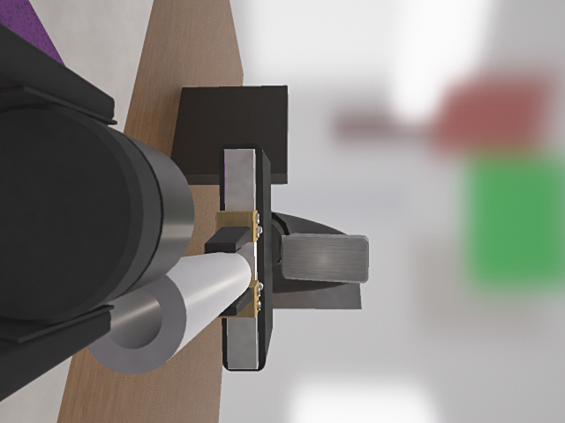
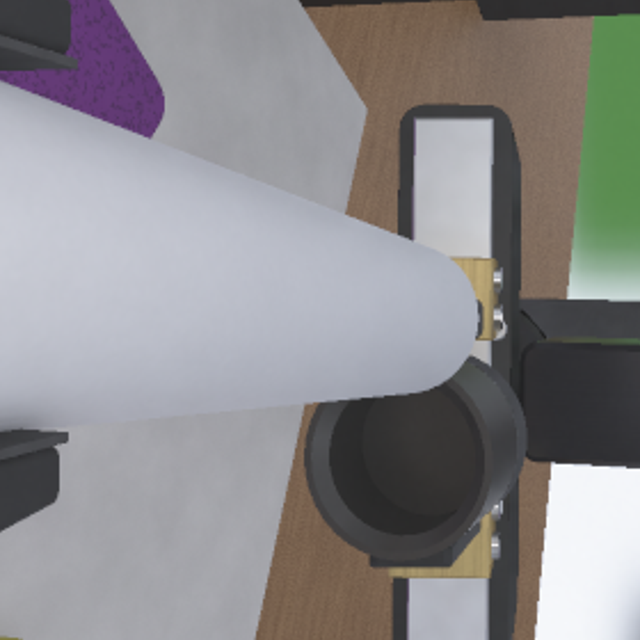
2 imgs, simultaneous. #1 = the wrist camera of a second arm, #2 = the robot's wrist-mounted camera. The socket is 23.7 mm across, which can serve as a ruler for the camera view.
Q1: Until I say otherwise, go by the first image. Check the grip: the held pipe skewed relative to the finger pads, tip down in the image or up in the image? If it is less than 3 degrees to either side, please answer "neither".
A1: Up

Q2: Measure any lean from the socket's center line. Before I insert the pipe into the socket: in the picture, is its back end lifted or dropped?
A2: Dropped

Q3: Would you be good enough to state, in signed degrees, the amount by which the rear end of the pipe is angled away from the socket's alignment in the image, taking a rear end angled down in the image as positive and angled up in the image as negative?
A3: +4°

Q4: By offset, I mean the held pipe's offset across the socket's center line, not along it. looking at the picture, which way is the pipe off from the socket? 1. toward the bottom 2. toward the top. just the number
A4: 1

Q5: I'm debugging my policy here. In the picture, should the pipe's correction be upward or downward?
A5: Upward
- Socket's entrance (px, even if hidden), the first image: (120, 214)
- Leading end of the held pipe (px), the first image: (133, 318)
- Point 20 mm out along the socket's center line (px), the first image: (160, 215)
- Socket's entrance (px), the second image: (396, 459)
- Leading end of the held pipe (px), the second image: (406, 318)
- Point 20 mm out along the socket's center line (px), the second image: (340, 486)
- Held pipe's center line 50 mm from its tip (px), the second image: (226, 293)
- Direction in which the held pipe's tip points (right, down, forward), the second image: [0.19, 0.12, 0.97]
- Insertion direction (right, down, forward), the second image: [0.20, 0.05, 0.98]
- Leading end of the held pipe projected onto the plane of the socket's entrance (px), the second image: (411, 318)
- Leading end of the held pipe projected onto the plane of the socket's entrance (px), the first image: (128, 321)
